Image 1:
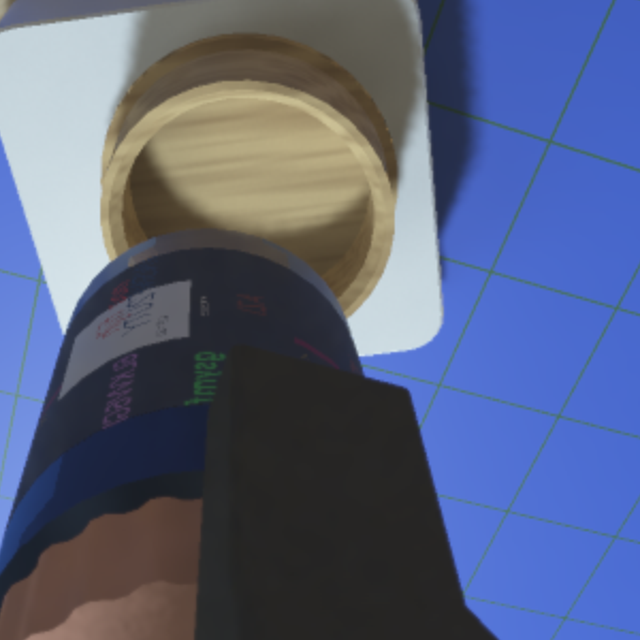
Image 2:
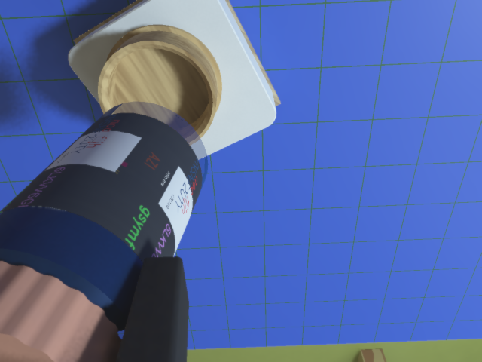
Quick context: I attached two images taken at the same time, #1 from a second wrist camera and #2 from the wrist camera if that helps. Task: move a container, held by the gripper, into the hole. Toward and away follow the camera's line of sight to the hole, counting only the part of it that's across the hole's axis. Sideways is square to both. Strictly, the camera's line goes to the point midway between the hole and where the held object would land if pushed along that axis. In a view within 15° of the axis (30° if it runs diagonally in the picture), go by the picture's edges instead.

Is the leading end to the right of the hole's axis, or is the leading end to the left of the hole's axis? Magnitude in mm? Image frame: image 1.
4.4 mm left

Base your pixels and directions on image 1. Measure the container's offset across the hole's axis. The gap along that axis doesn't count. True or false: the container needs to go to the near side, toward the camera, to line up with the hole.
True

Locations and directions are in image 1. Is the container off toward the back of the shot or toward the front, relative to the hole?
Toward the back

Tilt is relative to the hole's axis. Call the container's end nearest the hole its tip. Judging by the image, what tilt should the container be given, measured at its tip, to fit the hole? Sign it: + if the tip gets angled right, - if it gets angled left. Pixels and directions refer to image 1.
2°

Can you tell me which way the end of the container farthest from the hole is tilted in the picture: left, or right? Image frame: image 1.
Right

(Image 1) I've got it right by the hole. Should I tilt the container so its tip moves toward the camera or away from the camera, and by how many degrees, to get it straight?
Tip toward the camera, 9°
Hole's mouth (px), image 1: [248, 226]
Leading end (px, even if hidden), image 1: [211, 364]
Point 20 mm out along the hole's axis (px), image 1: [246, 281]
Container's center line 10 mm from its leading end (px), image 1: [211, 392]
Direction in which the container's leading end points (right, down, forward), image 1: [-0.11, -0.46, 0.88]
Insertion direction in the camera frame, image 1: [-0.05, -0.59, 0.81]
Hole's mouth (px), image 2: [157, 100]
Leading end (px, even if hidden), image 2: [151, 154]
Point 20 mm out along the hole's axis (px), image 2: [149, 120]
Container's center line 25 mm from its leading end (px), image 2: [124, 195]
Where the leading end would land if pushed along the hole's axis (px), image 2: [168, 108]
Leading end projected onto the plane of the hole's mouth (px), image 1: [222, 241]

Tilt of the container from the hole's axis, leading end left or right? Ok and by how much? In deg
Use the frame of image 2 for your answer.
8° right

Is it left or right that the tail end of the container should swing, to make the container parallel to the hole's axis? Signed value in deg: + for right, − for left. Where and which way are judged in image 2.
8
